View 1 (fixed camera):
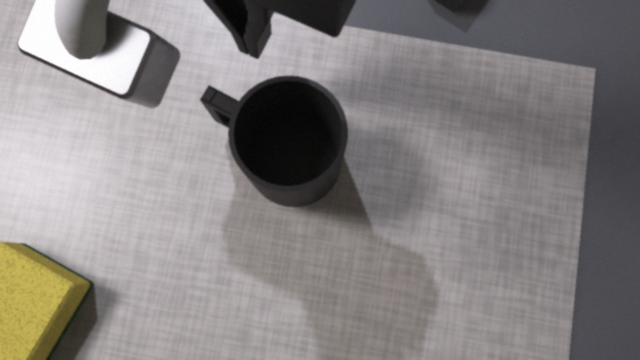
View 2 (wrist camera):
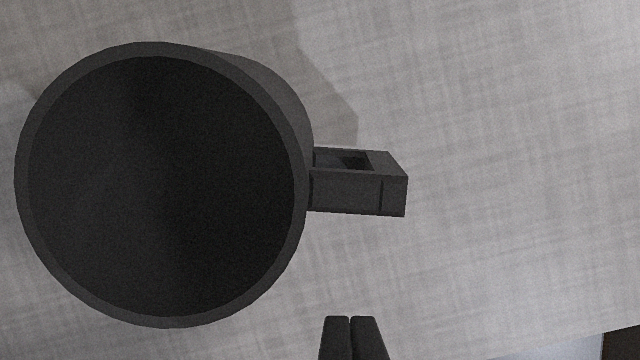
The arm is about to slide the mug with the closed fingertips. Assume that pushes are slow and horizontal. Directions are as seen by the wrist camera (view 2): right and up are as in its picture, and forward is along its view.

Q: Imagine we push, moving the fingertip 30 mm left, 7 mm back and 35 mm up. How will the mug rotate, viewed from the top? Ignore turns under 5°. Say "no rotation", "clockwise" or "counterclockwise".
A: no rotation

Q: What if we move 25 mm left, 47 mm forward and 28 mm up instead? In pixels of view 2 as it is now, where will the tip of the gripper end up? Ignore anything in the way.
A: (278, 239)
